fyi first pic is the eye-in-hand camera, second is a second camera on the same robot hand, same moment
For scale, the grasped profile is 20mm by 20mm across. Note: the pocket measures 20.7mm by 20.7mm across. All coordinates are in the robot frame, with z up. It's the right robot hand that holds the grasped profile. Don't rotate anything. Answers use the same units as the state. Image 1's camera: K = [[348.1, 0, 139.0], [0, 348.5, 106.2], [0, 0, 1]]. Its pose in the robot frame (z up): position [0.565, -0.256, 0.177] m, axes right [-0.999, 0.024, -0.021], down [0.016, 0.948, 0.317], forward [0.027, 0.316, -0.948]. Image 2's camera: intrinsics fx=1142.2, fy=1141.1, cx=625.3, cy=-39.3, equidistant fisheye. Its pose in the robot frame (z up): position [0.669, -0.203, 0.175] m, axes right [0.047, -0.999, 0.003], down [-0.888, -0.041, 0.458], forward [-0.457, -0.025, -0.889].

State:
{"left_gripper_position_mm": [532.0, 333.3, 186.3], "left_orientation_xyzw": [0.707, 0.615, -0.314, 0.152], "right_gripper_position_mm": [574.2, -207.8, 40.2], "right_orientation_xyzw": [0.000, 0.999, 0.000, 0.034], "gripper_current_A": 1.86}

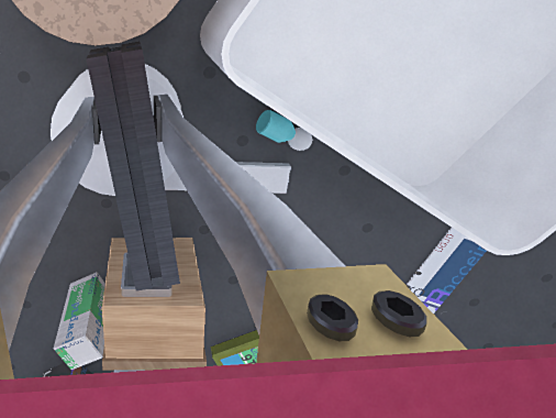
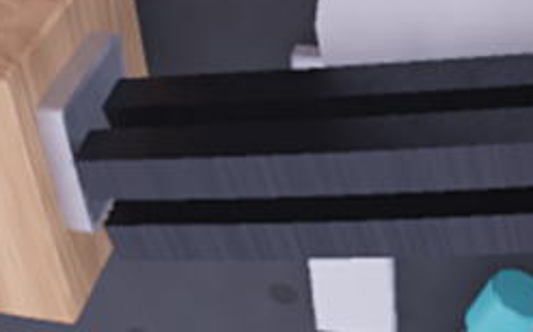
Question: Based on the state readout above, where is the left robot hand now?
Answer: [532.0, 333.3, 186.3]
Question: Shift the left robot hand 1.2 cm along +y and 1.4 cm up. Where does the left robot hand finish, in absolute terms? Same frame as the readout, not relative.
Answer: [532.0, 345.3, 200.3]
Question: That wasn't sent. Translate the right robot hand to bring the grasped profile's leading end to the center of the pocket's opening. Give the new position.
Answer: [578.7, -205.3, 36.9]
